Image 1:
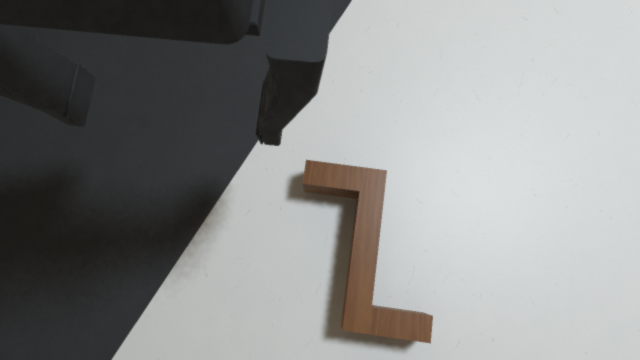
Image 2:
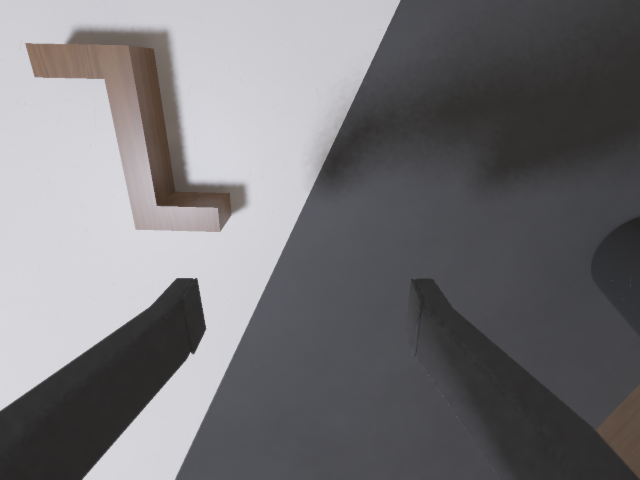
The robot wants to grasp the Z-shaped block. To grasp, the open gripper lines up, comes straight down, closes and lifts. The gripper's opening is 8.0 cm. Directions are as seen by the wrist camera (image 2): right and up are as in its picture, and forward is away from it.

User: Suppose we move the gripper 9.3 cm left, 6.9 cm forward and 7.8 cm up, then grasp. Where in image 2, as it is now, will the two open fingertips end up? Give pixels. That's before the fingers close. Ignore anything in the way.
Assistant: (80, 149) and (217, 148)

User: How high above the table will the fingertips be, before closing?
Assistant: 1.4 cm

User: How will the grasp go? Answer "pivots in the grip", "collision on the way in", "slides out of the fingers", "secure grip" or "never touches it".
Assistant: secure grip

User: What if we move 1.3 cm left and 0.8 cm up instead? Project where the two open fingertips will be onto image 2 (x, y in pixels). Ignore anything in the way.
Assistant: (168, 284) and (373, 285)

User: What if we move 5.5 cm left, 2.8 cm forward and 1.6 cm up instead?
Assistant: (104, 259) and (273, 259)

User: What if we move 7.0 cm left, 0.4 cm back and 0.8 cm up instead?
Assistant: (13, 285) and (223, 286)

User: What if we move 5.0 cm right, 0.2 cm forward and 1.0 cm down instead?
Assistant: (330, 327) and (535, 329)

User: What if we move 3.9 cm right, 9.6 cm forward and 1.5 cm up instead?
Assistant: (308, 256) and (431, 256)

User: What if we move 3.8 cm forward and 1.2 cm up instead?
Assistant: (226, 267) and (389, 267)

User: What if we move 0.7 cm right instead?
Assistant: (219, 304) and (425, 305)

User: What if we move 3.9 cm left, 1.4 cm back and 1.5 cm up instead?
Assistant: (80, 268) and (305, 269)
